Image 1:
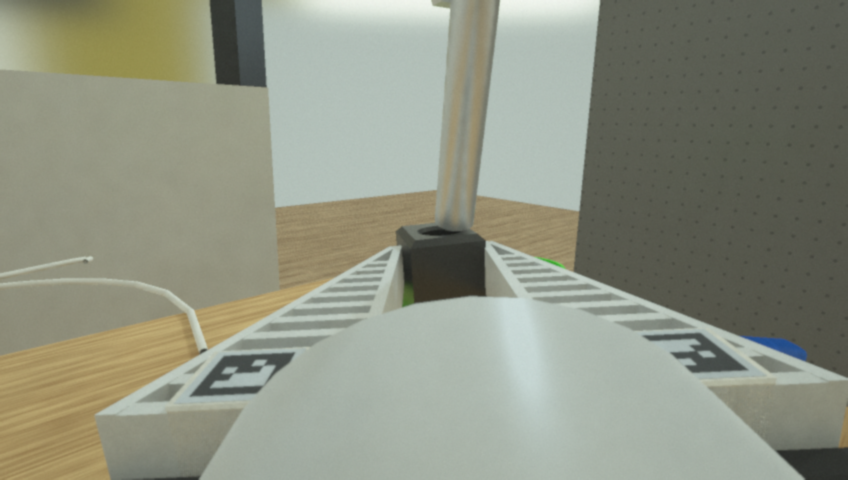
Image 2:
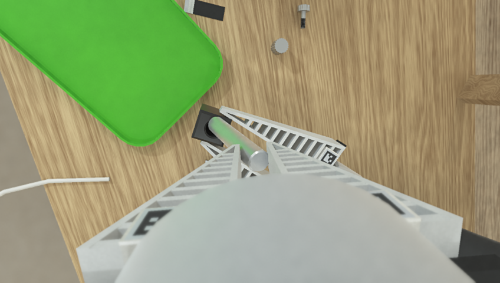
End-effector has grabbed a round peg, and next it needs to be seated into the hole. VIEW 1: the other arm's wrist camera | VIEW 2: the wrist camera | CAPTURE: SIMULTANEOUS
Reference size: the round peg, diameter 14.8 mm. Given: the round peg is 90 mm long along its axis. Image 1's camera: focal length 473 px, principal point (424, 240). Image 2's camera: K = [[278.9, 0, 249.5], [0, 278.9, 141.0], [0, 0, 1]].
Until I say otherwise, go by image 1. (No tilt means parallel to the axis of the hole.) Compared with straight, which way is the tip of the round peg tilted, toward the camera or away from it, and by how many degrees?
Away from the camera, 17°
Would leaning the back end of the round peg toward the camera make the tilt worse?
Yes
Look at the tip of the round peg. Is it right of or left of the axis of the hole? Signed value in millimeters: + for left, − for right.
-5.3
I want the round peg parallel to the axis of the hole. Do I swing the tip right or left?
Right
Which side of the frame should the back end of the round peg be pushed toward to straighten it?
Left
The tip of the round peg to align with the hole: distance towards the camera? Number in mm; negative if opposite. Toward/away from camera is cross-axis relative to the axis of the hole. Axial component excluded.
1.2
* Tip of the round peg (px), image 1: (453, 223)
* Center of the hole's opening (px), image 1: (440, 230)
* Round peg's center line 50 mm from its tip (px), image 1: (466, 89)
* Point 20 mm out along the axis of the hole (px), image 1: (437, 177)
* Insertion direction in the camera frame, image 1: [0.06, 0.97, 0.24]
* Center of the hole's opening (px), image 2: (213, 129)
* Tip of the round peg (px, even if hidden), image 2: (215, 124)
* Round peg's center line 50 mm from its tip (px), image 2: (236, 141)
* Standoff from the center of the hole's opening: 2.2 mm
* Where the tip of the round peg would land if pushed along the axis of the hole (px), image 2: (215, 123)
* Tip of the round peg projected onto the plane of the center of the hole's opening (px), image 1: (454, 229)
